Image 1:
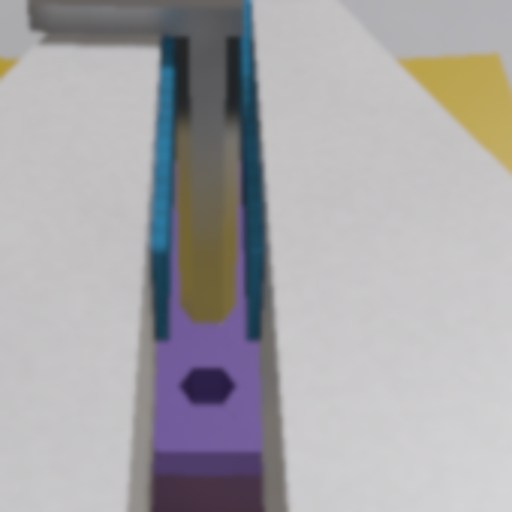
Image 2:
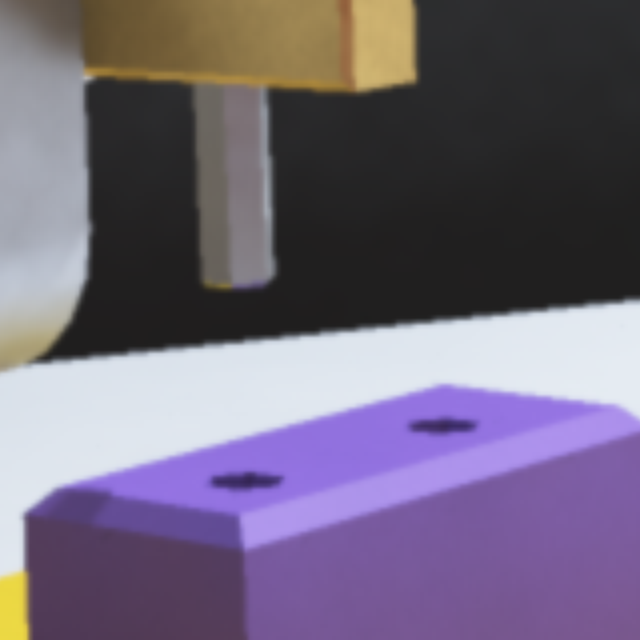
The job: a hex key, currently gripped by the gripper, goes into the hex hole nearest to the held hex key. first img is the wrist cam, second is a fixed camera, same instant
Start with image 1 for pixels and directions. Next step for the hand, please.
It's lined up and straight, so guide it straight in.
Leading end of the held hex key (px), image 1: (207, 307)
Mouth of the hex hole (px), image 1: (207, 386)
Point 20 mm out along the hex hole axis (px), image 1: (207, 275)
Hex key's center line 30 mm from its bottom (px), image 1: (207, 93)
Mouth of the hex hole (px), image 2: (244, 481)
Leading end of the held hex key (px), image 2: (238, 282)
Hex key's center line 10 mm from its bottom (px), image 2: (232, 147)
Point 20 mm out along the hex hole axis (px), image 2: (235, 210)
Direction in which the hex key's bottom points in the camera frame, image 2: [0.04, 1.00, 0.08]
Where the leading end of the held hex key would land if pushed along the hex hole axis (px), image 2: (244, 481)
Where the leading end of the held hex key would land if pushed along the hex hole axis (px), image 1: (207, 385)
